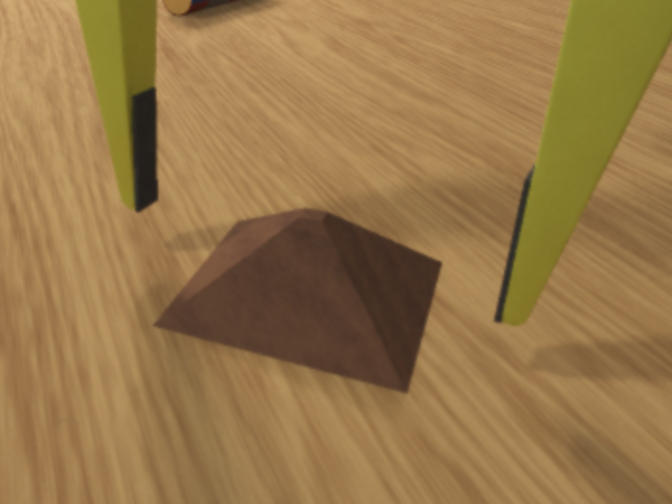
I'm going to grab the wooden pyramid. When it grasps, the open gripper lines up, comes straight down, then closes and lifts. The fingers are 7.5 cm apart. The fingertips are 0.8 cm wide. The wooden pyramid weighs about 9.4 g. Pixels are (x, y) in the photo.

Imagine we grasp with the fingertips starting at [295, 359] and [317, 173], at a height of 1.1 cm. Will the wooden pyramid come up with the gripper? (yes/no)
no
